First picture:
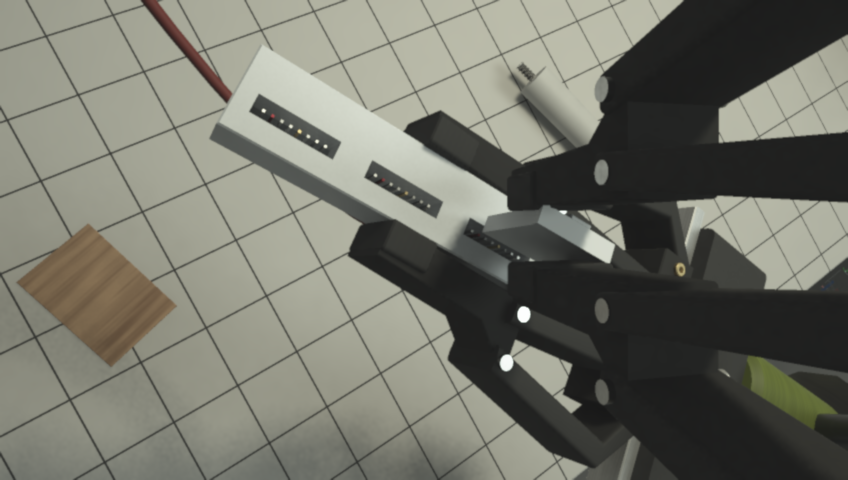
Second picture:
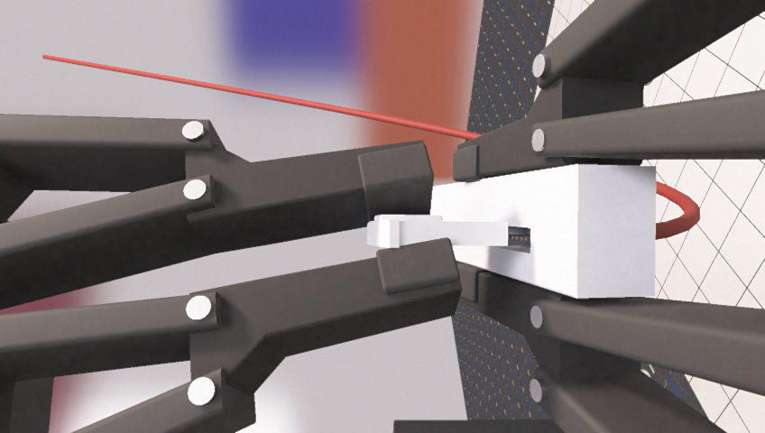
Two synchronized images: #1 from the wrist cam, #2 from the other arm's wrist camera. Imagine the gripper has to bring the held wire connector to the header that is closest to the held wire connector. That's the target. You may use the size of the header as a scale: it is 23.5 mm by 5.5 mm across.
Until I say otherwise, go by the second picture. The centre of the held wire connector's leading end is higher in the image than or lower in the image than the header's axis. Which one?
Higher

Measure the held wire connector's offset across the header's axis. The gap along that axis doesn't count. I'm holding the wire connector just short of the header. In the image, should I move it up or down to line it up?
down

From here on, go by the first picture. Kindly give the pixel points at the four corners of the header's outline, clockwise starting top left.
(469, 217), (531, 253), (525, 270), (463, 234)

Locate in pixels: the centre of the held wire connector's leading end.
(515, 241)

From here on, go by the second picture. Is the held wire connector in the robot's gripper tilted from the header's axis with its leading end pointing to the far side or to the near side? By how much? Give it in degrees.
2.1° to the far side

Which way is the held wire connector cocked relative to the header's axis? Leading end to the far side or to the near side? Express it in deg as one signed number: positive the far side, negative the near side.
2.1

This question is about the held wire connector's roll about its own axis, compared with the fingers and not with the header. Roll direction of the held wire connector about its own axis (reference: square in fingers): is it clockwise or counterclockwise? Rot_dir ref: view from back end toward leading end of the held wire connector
Clockwise

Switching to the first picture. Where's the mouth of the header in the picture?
(498, 244)

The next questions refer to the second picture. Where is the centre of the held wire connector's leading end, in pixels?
(486, 233)

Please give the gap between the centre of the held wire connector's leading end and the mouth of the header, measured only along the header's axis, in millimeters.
6.0

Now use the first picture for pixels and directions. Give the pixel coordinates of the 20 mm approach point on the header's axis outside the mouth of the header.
(540, 237)

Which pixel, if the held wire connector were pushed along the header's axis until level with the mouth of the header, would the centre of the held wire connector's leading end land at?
(504, 243)

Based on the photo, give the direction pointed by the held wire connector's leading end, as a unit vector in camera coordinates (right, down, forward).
[-0.47, 0.08, 0.88]

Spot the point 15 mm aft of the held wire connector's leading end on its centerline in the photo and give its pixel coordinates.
(550, 237)

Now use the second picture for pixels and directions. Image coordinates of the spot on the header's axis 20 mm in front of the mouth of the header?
(424, 238)

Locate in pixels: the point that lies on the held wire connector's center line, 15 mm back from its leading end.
(423, 233)

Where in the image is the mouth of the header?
(508, 237)

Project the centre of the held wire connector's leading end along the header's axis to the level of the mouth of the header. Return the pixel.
(511, 233)

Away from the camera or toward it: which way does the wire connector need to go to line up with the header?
away

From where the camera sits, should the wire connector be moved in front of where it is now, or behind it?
behind
